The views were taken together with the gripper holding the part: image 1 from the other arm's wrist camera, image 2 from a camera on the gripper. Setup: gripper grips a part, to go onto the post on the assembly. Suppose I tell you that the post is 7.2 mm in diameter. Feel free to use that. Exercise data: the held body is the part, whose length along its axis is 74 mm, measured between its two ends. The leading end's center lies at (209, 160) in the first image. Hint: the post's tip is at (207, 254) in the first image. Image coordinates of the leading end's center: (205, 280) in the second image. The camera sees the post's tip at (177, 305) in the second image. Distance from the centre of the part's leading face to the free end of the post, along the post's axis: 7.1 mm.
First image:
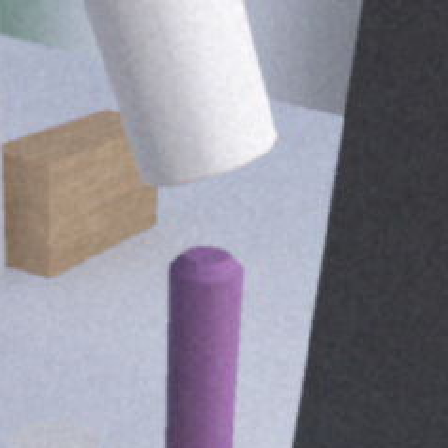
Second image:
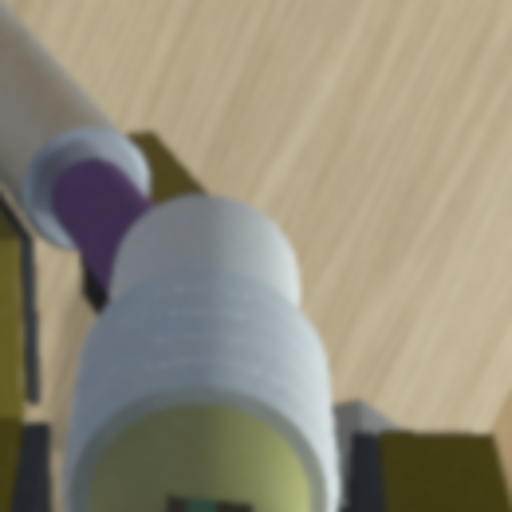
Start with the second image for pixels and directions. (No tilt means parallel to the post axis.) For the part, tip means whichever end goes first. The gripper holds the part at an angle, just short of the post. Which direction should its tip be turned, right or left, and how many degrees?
Left, 19 degrees
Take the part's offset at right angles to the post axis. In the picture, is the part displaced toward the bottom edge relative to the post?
No
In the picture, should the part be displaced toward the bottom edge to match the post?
Yes
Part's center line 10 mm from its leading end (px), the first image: (175, 45)
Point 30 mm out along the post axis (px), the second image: (324, 489)
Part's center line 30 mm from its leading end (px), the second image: (200, 471)
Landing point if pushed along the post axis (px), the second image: (174, 243)
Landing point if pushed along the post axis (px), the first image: (206, 235)
